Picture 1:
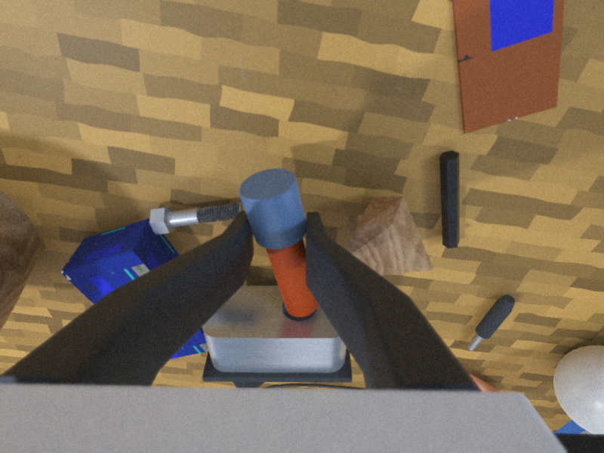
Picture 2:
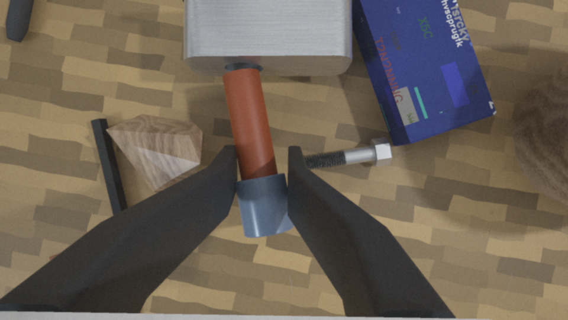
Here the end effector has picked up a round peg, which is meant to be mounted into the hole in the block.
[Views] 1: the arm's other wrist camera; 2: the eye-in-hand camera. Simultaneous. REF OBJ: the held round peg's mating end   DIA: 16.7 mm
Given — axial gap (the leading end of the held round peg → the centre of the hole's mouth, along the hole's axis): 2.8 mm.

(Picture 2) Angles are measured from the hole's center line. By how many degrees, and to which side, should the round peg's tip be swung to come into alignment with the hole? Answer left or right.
10 degrees, right
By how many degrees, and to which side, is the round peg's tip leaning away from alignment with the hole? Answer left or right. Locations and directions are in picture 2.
10 degrees, left
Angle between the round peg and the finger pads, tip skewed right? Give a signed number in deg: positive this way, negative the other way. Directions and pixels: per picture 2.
-11
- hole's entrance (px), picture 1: [299, 306]
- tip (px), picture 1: [301, 303]
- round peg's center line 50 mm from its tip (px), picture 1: [279, 226]
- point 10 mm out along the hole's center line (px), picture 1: [298, 293]
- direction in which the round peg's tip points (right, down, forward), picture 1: [0.19, 0.77, 0.61]
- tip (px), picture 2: [240, 74]
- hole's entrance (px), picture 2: [244, 68]
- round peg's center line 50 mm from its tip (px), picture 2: [260, 183]
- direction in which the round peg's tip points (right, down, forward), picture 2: [-0.18, -0.98, 0.02]
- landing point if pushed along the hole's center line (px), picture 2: [240, 68]
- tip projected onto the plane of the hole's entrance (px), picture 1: [301, 307]
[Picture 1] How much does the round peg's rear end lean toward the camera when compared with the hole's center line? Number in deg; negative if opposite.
-1
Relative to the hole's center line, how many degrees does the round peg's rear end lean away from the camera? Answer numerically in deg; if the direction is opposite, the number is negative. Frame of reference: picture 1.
+1
